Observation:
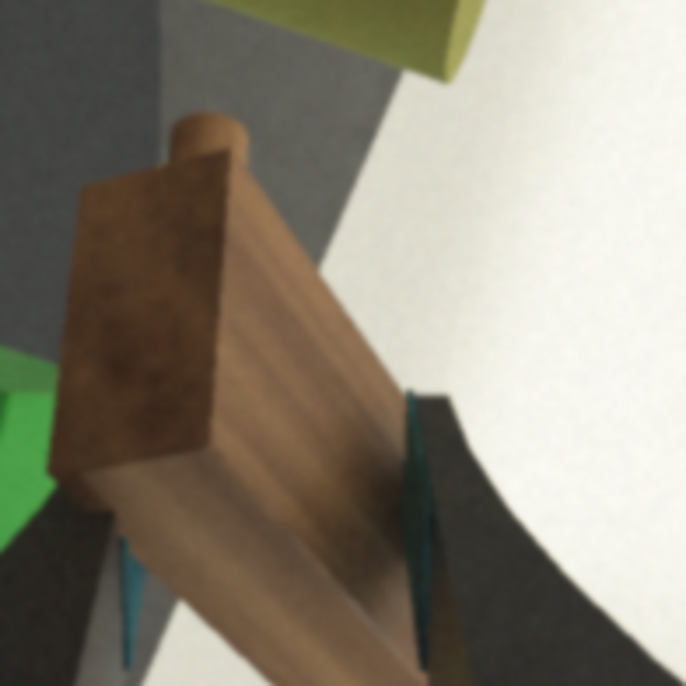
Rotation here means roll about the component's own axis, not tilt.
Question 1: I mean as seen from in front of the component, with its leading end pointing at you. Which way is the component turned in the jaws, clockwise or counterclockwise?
clockwise
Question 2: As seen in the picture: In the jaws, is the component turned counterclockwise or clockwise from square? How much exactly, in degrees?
24° counterclockwise
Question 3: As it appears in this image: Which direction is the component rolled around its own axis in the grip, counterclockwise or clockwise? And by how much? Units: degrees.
24° counterclockwise
